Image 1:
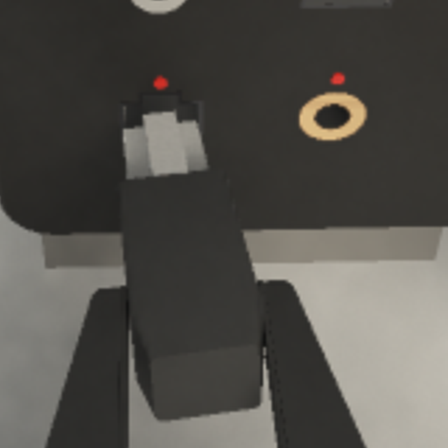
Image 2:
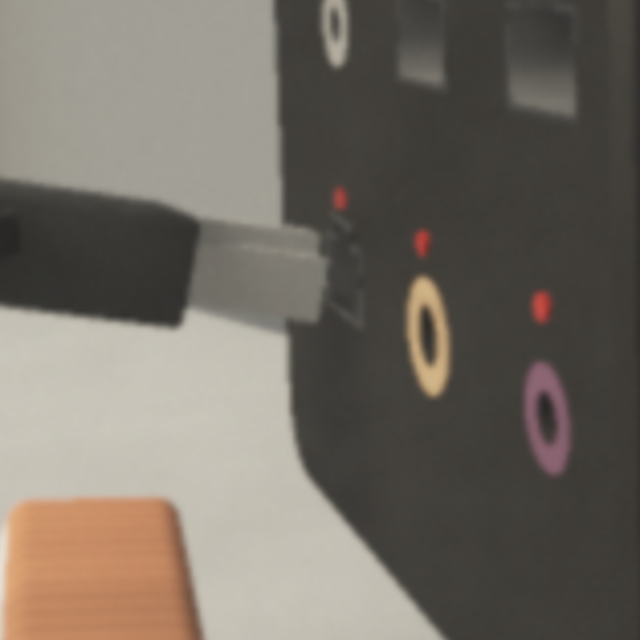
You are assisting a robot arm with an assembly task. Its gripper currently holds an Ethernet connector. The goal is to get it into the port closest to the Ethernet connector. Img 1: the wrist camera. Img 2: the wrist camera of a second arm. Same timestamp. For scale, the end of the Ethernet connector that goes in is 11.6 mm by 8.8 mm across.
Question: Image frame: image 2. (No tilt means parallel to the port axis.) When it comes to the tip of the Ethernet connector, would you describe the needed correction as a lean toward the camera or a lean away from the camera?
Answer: Toward
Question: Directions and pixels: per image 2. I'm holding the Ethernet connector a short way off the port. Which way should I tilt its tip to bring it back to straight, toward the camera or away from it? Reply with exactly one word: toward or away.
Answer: toward
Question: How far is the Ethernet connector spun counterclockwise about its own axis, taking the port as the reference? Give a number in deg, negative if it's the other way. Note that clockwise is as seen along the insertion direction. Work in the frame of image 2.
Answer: 2
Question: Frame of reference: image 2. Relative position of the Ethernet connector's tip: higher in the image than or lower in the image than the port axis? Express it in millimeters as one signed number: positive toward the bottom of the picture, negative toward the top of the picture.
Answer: 0
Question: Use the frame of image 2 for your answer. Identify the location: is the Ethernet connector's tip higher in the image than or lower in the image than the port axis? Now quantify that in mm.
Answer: 0 mm
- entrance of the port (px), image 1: [161, 120]
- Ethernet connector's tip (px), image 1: [160, 142]
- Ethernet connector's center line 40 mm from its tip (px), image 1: [201, 355]
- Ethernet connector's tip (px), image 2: [305, 282]
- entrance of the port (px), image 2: [344, 278]
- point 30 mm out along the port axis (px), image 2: [67, 301]
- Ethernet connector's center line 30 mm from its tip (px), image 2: [34, 245]
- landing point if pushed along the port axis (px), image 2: [343, 279]
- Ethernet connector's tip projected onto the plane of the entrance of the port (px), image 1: [160, 121]
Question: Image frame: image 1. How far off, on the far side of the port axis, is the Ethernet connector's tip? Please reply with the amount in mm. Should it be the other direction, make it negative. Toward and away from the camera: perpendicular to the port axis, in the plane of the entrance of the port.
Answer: 0
